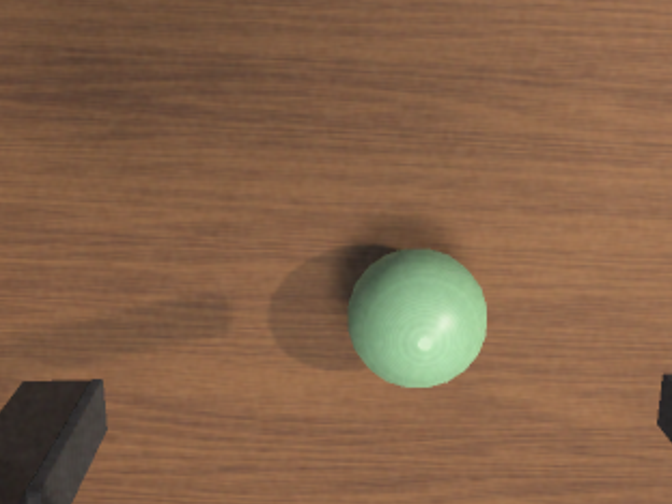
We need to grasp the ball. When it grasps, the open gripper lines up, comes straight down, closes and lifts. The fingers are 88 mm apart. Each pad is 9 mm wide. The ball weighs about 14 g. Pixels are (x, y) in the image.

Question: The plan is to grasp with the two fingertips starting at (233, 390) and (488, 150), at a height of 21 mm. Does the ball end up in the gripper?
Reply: No.
